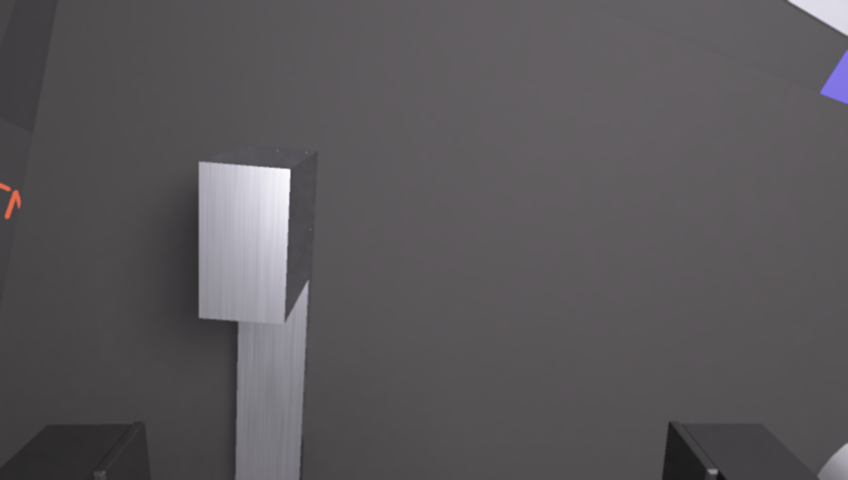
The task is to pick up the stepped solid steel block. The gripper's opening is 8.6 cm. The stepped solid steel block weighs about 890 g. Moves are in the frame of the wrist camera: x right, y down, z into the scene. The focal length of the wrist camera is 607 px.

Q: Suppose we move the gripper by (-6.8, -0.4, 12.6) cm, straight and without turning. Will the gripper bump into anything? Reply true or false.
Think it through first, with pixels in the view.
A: Path of the gripper's tip: (409, 475) to (236, 334)
Height above the table: 16.0 cm to 3.5 cm
Nothing is in the way.
Answer: false

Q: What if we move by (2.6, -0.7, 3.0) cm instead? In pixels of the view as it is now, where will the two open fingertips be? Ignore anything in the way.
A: (333, 390) and (725, 390)

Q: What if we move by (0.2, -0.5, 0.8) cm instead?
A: (181, 433) and (653, 432)
